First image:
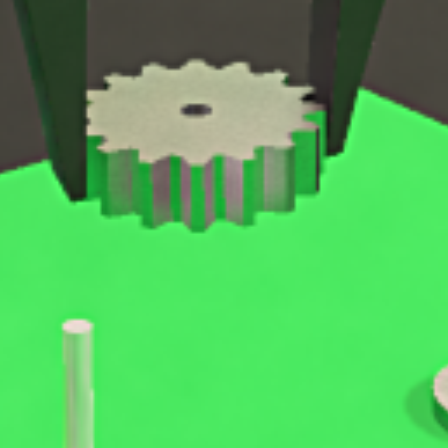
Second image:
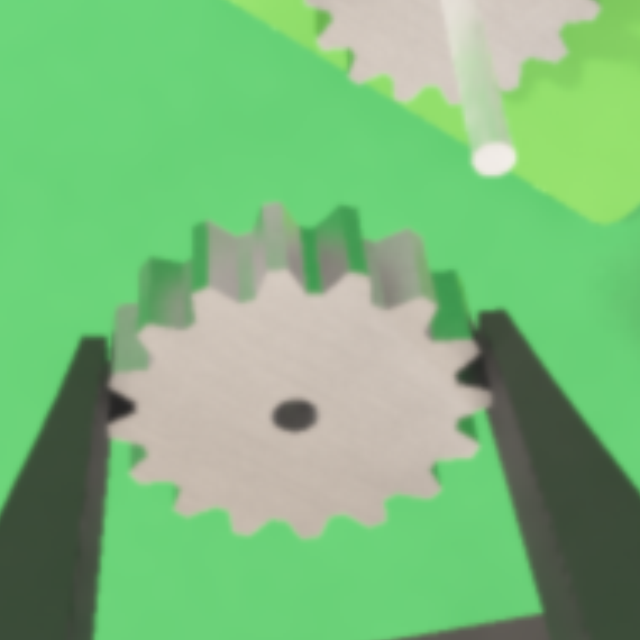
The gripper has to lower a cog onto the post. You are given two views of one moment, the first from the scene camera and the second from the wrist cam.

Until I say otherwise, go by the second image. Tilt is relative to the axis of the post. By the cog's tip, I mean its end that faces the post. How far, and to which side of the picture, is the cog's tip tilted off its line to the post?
2° to the left

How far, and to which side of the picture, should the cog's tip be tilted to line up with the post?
2° to the right

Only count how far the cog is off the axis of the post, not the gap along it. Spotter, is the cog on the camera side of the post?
No

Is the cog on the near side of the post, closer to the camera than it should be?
No

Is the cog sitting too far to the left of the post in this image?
Yes

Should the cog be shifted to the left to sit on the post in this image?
No

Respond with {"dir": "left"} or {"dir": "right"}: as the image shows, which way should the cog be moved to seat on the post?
{"dir": "right"}
